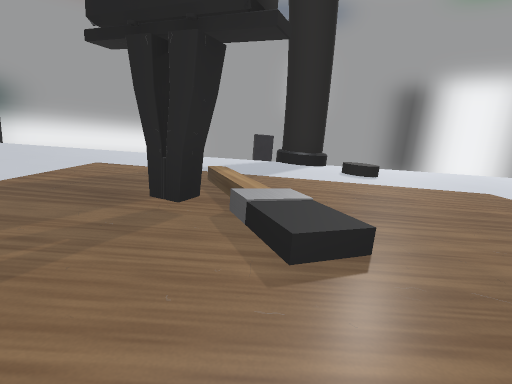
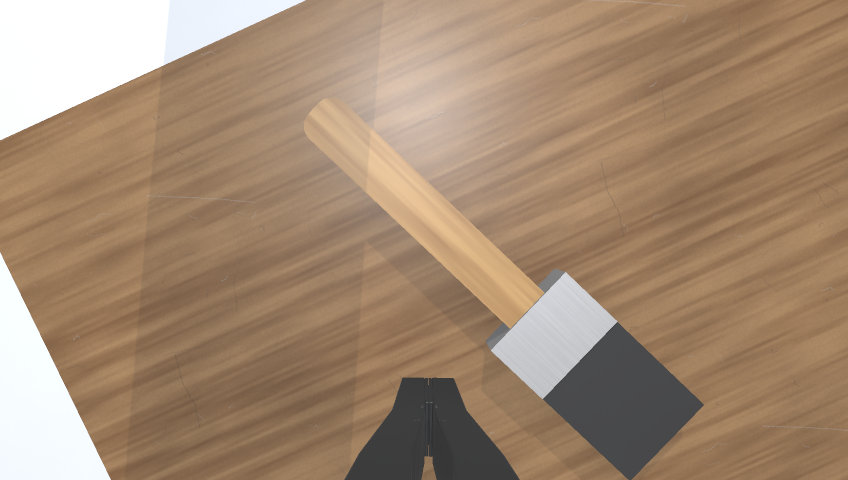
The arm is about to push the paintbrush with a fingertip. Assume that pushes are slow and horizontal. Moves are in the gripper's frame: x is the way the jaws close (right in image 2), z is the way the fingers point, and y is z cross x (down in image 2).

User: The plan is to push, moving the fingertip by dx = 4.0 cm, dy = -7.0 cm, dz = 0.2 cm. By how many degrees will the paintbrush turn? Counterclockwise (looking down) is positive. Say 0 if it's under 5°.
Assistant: -21

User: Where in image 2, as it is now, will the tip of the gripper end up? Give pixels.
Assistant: (539, 216)
